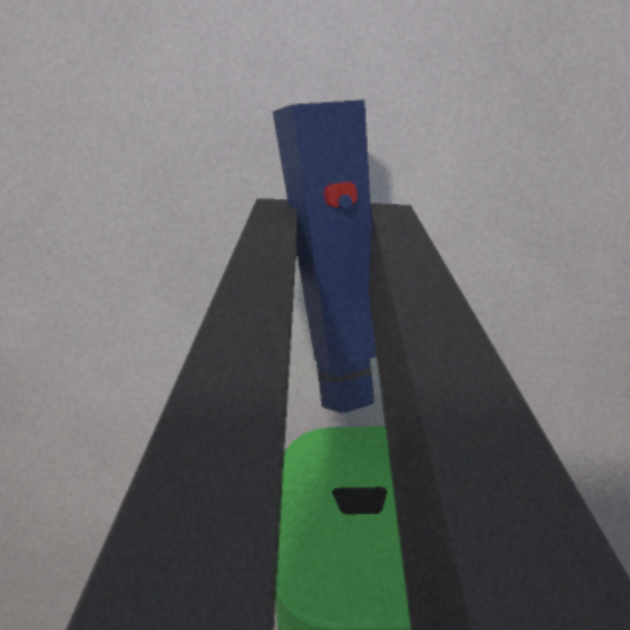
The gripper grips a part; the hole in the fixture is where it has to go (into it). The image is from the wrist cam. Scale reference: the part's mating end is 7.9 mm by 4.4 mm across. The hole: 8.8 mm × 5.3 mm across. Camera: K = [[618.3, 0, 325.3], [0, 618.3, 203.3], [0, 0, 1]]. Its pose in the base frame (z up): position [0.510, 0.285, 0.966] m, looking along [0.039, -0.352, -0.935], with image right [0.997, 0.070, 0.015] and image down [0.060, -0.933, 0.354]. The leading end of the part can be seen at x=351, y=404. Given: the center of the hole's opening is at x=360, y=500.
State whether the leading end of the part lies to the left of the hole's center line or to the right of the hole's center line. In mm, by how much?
1 mm left
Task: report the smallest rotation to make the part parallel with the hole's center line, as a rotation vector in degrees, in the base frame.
[17, 1, -6]
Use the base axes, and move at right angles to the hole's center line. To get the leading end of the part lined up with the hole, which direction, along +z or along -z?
-z
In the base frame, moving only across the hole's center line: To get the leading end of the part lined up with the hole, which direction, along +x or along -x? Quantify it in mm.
2 mm +x
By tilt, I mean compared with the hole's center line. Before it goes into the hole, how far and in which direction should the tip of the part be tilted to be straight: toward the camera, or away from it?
17° away from the camera
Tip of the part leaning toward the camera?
Yes
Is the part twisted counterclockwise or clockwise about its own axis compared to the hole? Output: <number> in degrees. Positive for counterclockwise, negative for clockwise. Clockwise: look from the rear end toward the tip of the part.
26
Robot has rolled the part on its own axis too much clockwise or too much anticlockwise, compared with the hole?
anticlockwise
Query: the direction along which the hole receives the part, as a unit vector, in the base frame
[0.08, -1.00, 0.00]
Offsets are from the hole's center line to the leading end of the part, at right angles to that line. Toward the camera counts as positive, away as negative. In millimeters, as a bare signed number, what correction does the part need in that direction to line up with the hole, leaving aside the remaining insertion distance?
-2
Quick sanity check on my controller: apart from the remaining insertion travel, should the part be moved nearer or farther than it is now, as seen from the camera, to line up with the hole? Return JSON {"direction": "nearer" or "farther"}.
{"direction": "farther"}
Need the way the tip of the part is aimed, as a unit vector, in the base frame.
[0.17, -0.94, 0.29]
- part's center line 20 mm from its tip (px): x=336, y=265
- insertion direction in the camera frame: [0.01, 0.94, 0.35]
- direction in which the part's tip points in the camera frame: [0.11, 0.99, 0.06]
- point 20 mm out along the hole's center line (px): x=361, y=394
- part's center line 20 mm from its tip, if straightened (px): x=352, y=278
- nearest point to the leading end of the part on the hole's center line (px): x=361, y=395
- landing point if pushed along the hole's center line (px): x=351, y=510
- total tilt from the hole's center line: 18 deg
